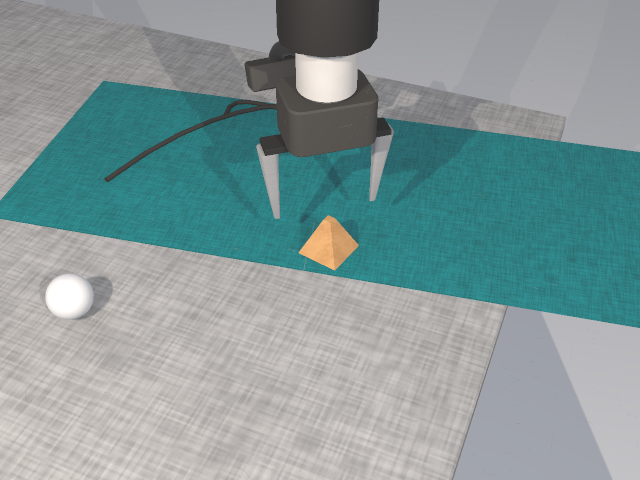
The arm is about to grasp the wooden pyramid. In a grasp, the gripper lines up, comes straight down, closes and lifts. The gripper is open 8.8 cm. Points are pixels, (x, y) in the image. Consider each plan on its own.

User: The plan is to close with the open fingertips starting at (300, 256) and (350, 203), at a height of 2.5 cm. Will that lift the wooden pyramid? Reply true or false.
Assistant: true

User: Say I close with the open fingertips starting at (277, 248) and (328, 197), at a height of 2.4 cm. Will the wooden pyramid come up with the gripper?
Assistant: No

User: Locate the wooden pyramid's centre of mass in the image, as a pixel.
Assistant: (328, 240)

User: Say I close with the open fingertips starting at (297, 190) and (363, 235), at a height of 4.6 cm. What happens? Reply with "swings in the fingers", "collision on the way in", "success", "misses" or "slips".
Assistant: misses

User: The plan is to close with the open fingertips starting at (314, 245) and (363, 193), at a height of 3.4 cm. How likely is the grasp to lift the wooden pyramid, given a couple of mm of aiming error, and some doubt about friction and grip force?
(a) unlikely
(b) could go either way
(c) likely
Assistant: b

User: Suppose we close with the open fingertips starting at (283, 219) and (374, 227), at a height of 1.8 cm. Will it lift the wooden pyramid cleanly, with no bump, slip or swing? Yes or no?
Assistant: No

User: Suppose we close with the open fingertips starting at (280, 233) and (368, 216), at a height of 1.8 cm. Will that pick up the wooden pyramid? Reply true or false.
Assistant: false

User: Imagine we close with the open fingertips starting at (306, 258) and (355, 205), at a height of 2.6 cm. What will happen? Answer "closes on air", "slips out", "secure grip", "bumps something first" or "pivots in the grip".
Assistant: secure grip

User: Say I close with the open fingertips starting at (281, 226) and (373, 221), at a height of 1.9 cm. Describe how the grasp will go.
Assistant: It slips out as the fingers close.

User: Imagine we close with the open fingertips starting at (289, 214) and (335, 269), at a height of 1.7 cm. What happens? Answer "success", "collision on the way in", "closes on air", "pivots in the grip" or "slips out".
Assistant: slips out
